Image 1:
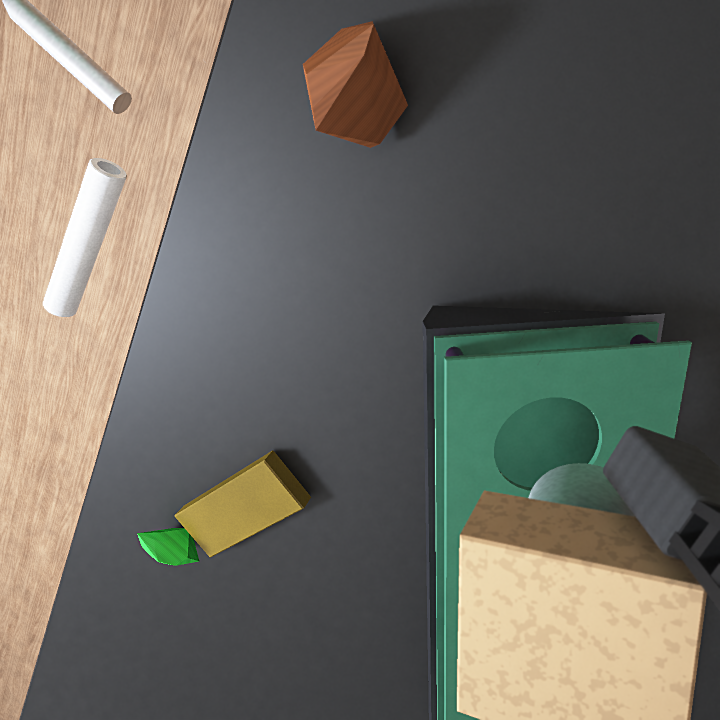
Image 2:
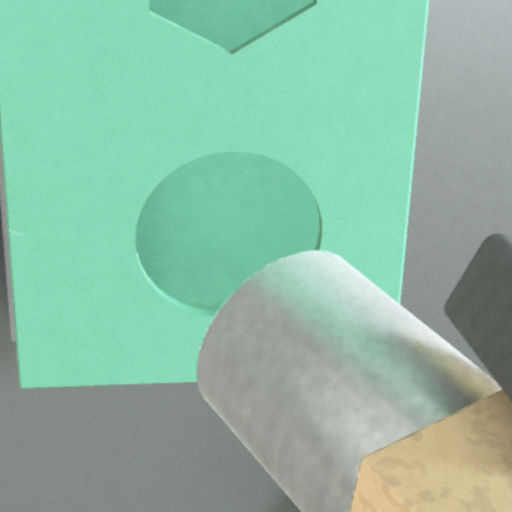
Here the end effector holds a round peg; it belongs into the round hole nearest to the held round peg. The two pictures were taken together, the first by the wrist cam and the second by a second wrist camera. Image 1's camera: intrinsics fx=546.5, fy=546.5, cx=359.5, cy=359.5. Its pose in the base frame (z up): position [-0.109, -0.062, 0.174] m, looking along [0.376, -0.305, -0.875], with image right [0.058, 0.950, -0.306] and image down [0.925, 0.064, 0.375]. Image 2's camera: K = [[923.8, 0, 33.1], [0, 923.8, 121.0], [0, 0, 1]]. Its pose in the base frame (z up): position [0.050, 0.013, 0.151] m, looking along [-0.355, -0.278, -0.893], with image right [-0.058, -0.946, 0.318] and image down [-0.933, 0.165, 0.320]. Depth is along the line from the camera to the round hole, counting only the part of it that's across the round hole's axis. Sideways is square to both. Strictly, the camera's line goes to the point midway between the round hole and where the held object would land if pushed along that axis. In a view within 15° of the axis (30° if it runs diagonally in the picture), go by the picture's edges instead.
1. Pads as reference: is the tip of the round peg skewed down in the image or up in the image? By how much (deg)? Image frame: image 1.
2° up

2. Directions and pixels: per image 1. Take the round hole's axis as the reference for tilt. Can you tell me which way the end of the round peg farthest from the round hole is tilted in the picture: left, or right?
Left

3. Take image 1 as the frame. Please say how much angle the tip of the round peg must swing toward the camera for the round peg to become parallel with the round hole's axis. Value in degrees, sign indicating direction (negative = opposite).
+23

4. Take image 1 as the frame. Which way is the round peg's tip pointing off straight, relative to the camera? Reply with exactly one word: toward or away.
away

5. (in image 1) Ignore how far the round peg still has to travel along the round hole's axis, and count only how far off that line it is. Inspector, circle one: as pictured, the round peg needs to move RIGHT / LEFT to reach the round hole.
Right

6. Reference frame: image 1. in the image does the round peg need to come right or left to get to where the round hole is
right

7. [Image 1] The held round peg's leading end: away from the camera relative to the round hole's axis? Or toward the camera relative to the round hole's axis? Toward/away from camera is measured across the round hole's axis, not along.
Away

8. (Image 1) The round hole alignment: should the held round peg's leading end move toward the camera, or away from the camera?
Toward
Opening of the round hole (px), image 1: (547, 446)
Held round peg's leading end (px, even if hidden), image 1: (586, 514)
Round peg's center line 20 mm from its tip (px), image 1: (579, 558)
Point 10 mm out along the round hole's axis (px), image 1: (560, 465)
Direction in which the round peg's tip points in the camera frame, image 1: [0.43, -0.21, 0.88]
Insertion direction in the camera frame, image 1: [-0.03, -0.37, 0.93]
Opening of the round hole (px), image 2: (228, 237)
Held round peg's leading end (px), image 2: (271, 327)
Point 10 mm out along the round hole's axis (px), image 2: (239, 267)
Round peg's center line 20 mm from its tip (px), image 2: (378, 430)
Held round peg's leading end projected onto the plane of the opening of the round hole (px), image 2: (233, 229)
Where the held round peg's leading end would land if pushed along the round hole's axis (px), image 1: (544, 450)

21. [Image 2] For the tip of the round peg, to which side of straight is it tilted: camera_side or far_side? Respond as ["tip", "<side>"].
["tip", "camera_side"]

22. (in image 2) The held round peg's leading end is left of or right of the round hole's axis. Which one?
Right

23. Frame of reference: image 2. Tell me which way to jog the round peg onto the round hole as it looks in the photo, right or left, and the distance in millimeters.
Left, 1.3 millimeters
